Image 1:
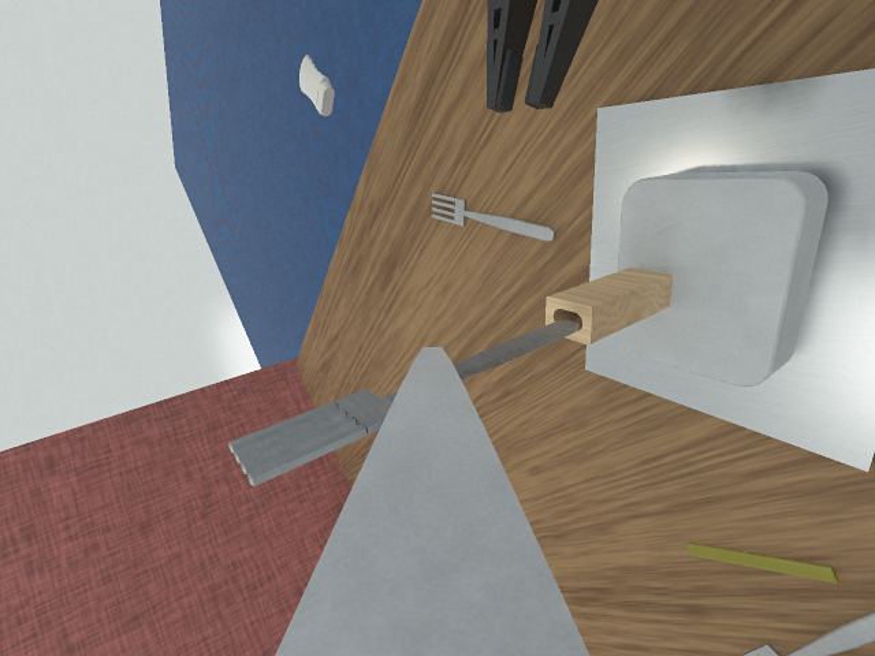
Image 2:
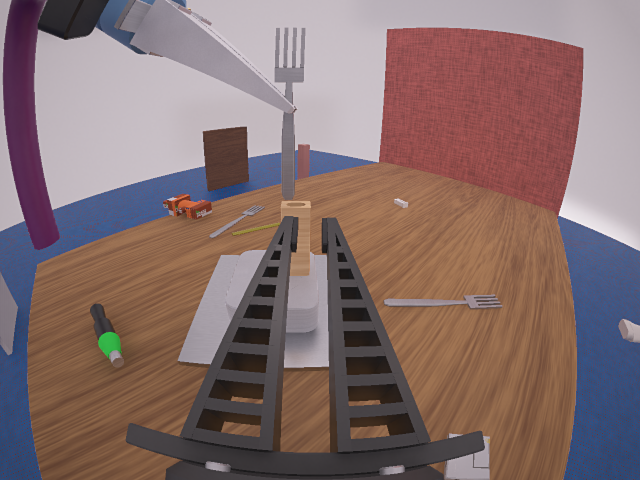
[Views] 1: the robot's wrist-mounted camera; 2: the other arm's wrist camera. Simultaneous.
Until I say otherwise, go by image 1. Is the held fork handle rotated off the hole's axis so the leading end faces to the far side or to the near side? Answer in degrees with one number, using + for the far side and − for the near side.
0
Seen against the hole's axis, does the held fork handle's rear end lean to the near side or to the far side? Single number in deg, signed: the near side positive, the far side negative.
0
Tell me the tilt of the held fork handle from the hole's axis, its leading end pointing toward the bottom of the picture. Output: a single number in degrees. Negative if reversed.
0
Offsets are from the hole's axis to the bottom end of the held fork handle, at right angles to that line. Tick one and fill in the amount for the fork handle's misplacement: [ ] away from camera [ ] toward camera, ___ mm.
Toward camera, 4.9 mm
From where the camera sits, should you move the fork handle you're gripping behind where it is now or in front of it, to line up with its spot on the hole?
Behind
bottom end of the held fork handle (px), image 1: (572, 323)
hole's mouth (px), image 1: (567, 320)
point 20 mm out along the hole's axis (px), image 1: (531, 334)
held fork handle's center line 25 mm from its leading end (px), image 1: (525, 343)
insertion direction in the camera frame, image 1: [0.80, -0.27, 0.54]
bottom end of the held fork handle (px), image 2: (288, 199)
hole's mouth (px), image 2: (295, 204)
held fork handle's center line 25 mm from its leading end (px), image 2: (288, 164)
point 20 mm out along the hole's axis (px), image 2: (295, 177)
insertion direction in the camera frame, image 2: [-0.03, 0.89, 0.46]
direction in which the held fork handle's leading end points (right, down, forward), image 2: [-0.03, 0.89, 0.46]
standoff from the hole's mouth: 3.9 mm
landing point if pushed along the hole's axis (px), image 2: (288, 204)
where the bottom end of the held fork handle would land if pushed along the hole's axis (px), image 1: (579, 321)
